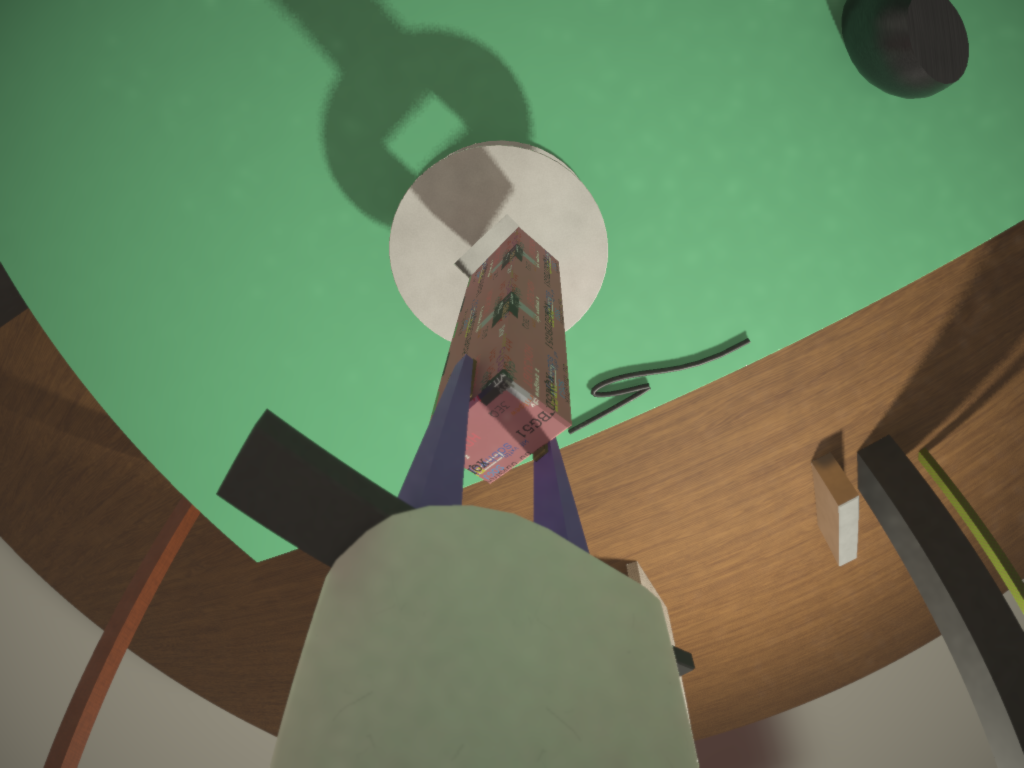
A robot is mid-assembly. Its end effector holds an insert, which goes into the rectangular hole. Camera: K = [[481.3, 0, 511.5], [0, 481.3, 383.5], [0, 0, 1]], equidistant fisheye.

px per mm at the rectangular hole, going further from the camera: 1.6
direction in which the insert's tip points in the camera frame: [0.05, -0.61, 0.79]
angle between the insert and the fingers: 9°
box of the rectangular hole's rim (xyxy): [453, 213, 546, 300]
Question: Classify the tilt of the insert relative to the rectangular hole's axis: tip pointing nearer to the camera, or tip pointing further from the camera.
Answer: nearer
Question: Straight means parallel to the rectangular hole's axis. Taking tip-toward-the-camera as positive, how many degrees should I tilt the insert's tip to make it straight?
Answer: -6 degrees
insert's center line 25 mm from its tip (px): (511, 287)
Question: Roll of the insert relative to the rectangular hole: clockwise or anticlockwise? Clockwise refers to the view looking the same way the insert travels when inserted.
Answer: anticlockwise
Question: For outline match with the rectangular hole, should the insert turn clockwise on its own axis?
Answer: yes
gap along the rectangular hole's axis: 20 mm
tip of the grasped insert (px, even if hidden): (513, 268)
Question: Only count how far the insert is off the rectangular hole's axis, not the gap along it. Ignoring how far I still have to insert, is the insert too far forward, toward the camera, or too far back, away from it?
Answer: It's too far forward.
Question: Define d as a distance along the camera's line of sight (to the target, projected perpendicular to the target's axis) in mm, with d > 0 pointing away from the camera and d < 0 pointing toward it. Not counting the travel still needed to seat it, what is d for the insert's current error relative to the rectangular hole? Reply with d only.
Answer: -1
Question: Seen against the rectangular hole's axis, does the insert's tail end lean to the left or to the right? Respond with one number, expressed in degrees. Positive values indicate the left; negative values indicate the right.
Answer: 1
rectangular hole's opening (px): (499, 258)
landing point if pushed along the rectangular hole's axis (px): (514, 257)
